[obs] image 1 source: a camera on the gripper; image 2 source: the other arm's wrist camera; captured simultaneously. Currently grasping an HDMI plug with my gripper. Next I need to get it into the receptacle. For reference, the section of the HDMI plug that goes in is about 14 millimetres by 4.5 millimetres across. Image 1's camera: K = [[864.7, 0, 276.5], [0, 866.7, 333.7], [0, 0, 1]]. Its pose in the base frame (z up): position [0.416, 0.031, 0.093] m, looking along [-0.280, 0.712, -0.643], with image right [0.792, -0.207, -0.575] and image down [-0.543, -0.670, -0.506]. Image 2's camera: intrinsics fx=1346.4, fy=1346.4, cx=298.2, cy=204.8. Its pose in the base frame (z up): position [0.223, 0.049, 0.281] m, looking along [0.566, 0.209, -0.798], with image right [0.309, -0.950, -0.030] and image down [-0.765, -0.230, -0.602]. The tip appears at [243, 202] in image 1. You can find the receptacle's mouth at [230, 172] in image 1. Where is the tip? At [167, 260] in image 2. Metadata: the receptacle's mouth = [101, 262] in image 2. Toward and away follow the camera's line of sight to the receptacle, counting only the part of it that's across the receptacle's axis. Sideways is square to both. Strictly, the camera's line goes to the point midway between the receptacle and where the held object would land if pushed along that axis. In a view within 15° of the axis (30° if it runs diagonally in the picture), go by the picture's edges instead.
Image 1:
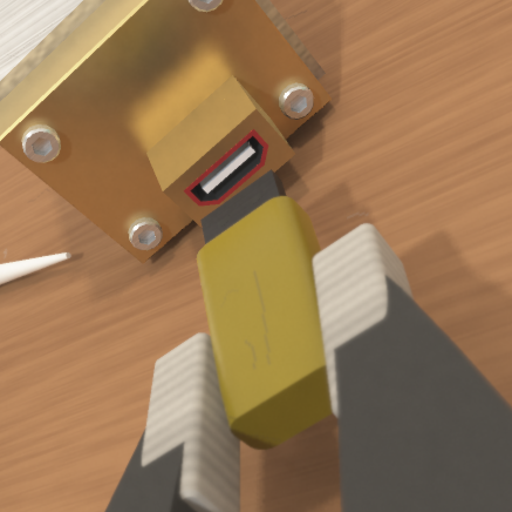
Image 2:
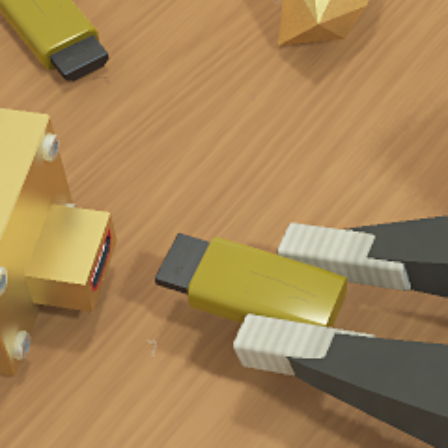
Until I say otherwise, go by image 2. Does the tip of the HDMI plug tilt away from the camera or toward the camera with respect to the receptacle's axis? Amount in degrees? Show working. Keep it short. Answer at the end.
If it were straight, the HDMI plug would be seen about 77° from end-on
It's seen about 73° from end-on
Its back end leans 77 - 73 = 4° toward the camera, so its tip points away from the camera
Answer: Away, 4°

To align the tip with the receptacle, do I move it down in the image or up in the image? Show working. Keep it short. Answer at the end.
Tip at [167, 260], receptacle at [101, 262]
Gap along the axis ≈ 16.7 mm
Pushed straight in, it lands at [99, 250]
Its miss has a component of 11.4 px up in the image
Scale that way ≈ 4.16 px/mm
Offset = 11.4 / 4.16 = 2.7 mm
Answer: Down

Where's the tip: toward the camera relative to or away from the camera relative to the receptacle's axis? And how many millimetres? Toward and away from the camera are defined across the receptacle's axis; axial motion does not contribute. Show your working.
Image 2: tip at [167, 260], receptacle at [101, 262]
Image 1: tip at [243, 202], receptacle at [230, 172]
Let g be the gap along the axis, d the offset away from image 2's camera, and s the offset downward in image 2
s ≈ -2.7 mm
In image 2 it looks 15.2 mm out along the axis: 0.96 g + 0.27 d = 15.2
In image 1 it looks -0.4 mm across the axis (right is positive): 0.72 d - 0.7 s = -0.4
Solving: g = 16.7 mm, d = -3.2 mm
Answer: Toward, 3.2 mm

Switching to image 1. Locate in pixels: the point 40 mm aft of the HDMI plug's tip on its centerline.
[292, 393]

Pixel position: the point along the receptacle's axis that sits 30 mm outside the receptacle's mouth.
[282, 265]

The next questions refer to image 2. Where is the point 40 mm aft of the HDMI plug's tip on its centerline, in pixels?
[325, 309]

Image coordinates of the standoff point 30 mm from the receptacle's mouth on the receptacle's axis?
[222, 280]

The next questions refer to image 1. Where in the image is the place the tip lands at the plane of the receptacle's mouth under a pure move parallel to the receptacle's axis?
[217, 155]
